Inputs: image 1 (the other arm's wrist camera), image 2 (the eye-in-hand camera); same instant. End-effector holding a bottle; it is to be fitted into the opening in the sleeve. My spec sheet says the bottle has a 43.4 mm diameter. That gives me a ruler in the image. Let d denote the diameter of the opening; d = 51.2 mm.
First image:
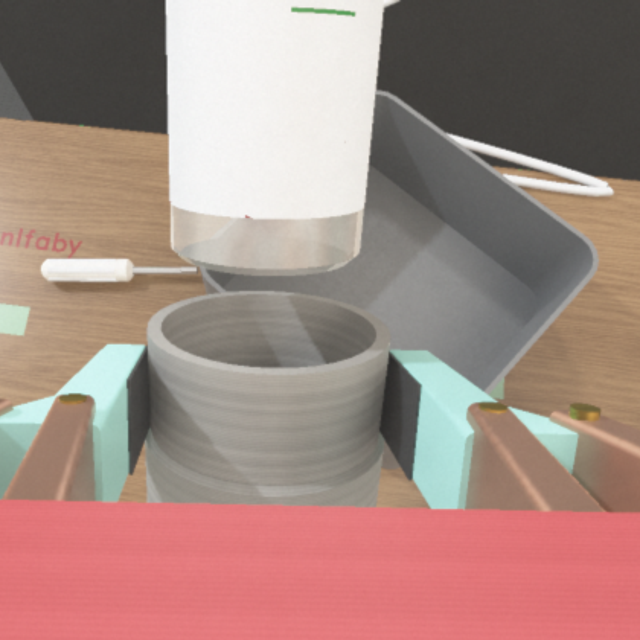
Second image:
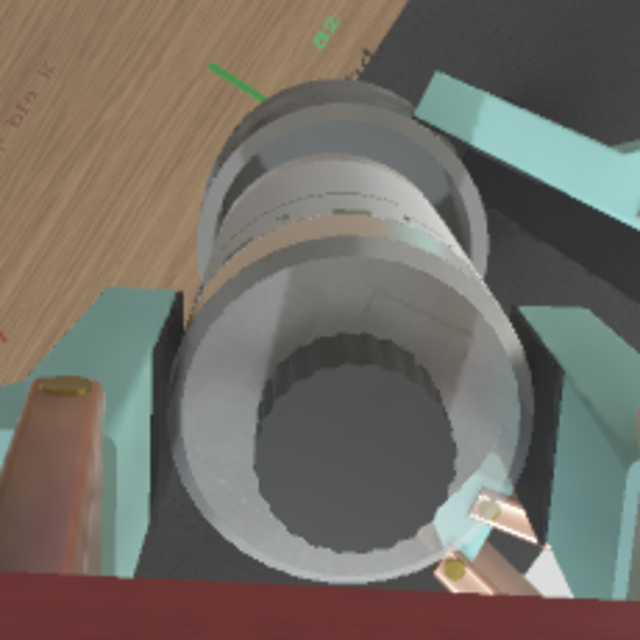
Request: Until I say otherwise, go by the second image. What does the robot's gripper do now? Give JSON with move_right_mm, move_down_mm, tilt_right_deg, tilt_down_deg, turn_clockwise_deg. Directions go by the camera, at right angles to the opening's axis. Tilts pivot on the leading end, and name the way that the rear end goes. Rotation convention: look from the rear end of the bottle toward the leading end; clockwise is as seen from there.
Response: {"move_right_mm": 2.7, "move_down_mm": -0.2, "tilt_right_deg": 0, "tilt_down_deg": 0, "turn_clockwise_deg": 0}
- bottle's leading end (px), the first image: [264, 253]
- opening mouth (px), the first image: [267, 325]
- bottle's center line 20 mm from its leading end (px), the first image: [267, 164]
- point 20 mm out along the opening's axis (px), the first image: [271, 243]
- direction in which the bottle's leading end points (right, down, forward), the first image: [-0.02, 0.92, 0.38]
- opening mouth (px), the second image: [342, 250]
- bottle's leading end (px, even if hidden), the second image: [330, 269]
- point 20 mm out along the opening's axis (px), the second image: [346, 272]
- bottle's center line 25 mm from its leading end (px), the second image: [335, 303]
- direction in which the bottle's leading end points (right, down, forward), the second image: [0.01, -0.23, 0.97]
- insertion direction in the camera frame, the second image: [0.01, -0.23, 0.97]
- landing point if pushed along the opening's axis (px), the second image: [328, 251]
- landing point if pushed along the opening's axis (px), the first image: [261, 322]
